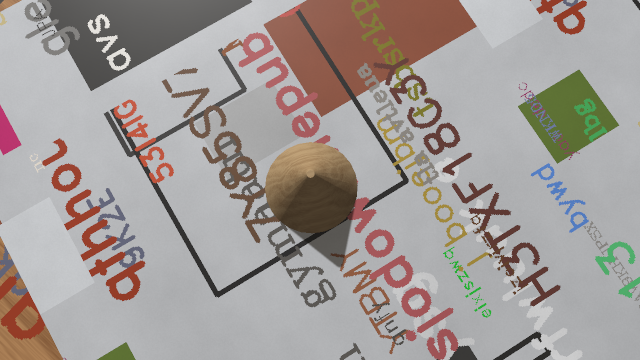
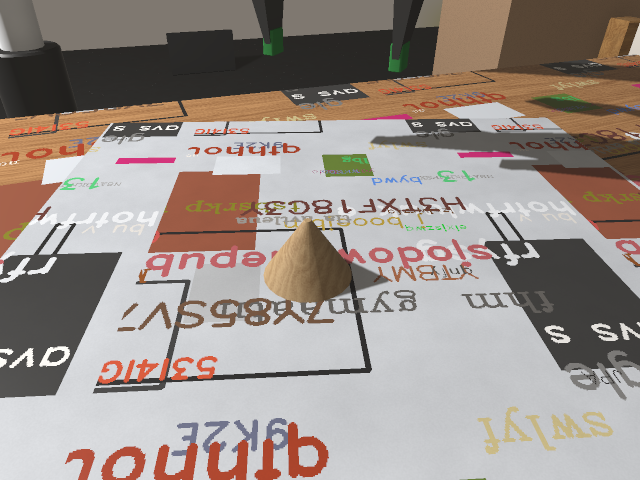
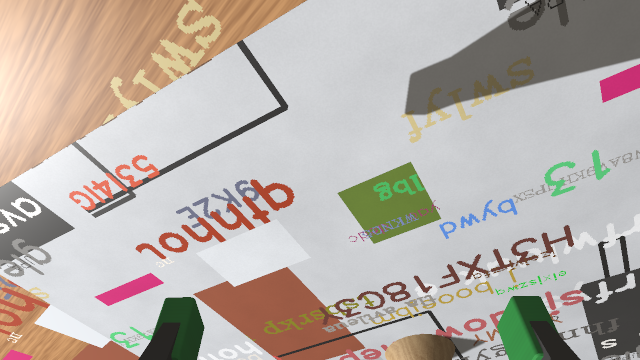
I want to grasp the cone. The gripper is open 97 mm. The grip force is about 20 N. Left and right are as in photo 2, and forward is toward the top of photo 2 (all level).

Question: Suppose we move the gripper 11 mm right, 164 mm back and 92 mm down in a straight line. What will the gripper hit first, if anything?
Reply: The table
